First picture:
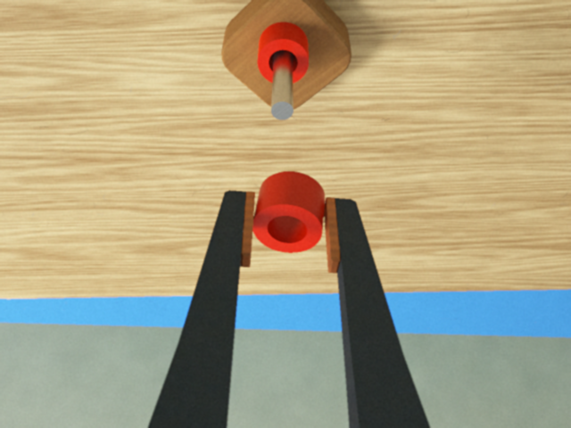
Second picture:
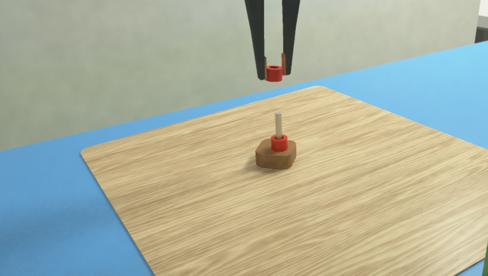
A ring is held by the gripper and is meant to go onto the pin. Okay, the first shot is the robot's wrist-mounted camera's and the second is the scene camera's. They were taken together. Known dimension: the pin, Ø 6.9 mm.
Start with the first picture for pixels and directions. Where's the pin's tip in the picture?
(282, 110)

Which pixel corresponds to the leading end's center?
(292, 195)

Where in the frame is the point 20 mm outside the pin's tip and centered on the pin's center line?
(281, 152)

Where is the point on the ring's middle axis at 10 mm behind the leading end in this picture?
(288, 222)

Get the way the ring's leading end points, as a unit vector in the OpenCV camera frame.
[0.11, -0.71, 0.70]

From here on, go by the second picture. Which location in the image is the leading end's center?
(273, 79)

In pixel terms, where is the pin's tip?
(278, 112)

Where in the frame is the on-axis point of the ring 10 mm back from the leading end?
(273, 69)

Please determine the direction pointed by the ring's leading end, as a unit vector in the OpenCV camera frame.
[-0.03, 0.92, 0.38]

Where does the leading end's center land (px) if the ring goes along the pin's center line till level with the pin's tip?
(274, 112)

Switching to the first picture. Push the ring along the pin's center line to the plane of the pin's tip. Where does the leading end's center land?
(291, 115)

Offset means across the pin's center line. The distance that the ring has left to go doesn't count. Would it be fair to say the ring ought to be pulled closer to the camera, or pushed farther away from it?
pulled

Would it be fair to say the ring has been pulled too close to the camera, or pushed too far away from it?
pushed

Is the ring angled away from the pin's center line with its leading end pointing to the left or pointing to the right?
Right

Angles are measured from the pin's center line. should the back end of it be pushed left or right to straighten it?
right

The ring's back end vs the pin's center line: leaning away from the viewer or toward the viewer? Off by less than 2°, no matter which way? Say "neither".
neither

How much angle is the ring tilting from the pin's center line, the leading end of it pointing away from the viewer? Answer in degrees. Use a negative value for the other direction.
0
